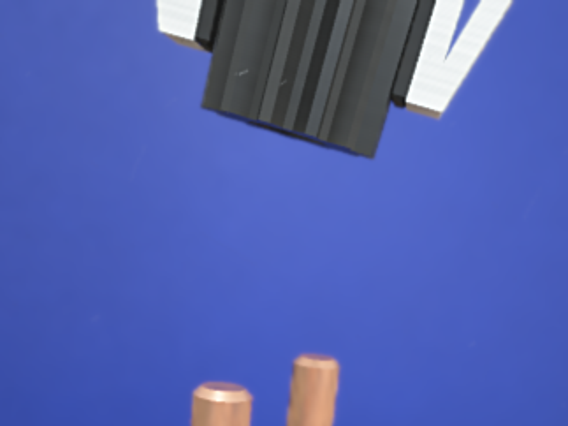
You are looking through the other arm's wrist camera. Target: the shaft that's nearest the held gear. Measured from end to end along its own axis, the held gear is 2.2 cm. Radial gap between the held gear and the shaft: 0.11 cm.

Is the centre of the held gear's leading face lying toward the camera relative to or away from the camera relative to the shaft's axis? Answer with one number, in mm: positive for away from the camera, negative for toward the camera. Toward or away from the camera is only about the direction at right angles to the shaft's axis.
-1
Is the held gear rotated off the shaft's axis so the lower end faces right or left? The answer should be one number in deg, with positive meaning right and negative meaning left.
-10.1
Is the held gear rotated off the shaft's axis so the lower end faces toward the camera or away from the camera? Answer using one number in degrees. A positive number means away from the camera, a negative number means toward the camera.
1.6
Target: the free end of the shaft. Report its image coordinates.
[223, 386]
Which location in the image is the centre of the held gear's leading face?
[287, 133]
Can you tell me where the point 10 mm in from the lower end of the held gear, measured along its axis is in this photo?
[308, 54]
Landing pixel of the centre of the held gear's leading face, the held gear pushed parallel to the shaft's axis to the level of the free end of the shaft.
[262, 392]
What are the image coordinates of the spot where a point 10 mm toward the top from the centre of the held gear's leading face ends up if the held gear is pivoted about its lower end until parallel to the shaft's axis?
[295, 52]
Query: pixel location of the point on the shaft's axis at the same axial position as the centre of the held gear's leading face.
[243, 129]
